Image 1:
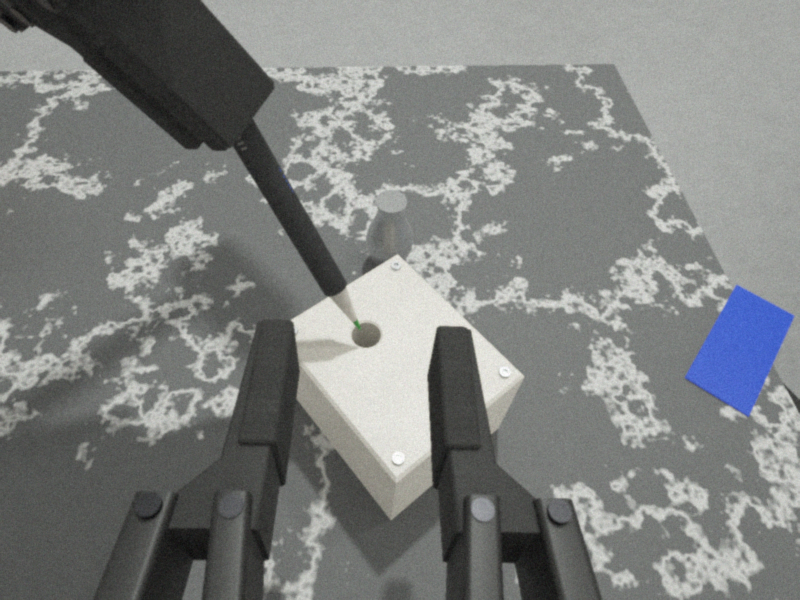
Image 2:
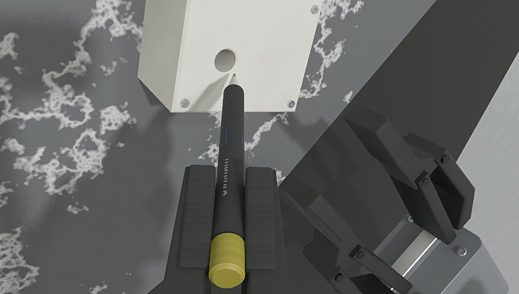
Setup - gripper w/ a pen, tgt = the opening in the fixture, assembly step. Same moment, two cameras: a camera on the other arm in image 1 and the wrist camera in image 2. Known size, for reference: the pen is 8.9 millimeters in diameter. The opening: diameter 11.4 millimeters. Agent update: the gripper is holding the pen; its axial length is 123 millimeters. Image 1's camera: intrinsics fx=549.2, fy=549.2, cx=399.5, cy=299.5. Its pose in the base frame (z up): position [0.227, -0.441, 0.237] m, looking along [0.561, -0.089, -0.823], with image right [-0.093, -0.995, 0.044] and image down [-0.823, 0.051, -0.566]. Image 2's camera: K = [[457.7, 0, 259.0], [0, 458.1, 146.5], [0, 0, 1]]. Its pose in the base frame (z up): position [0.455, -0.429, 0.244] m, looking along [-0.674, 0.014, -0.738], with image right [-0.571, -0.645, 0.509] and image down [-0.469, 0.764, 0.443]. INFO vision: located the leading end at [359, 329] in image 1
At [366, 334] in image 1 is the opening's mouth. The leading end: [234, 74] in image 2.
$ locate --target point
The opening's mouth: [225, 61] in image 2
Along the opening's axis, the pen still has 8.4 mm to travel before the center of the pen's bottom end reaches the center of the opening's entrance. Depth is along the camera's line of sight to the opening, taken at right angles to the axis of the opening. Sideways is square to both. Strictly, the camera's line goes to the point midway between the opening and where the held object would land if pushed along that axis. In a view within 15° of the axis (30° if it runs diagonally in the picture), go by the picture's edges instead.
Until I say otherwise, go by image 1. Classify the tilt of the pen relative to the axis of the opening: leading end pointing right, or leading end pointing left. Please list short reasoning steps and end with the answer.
Leading end at [359, 329]
50 mm back along its center line: [294, 219]
If it were straight, that would be at [357, 239]
The difference has a component of 65.1 px left
At about 3.32 px/mm, that's 65.1 / 3.32 = 19.6 mm
Its tail end leans asin(19.6 / 50) = 23° that way, so its leading end points right
Answer: Right
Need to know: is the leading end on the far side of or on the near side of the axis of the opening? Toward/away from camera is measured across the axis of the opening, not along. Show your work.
Image 1: leading end at [359, 329], opening at [366, 334]
Image 2: leading end at [234, 74], opening at [225, 61]
Let g be the gap along the axis, d the offset away from image 1's camera, and s the offset to the right in image 1
s ≈ -2.3 mm
In image 1 it looks 1.8 mm out along the axis: 0.51 g + 0.86 d + 0.01 s = 1.8
In image 2 it looks 6.6 mm out along the axis: 0.54 g - 0.83 d + 0.16 s = 6.6
Solving: g = 8.5 mm, d = -2.9 mm
Answer: Near side
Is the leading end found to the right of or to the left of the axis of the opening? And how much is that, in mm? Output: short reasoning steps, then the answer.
Leading end at [359, 329], opening at [366, 334]
Gap along the axis ≈ 8.4 mm
Pushed straight in, it lands at [360, 340]
Its miss has a component of 6.0 px left
Scale that way ≈ 2.63 px/mm
Offset = 6.0 / 2.63 = 2.3 mm
Answer: 2.3 mm left
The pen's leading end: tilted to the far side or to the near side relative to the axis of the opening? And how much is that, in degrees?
18° to the near side
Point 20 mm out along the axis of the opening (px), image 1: [365, 304]
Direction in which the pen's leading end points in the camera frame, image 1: [0.37, 0.72, 0.59]
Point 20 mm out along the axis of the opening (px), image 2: [246, 74]
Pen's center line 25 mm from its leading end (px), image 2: [233, 98]
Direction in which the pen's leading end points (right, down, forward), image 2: [-0.03, -0.54, 0.84]
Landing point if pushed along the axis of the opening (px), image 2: [226, 68]
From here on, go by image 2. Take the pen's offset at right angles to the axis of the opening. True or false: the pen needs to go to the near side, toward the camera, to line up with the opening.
True
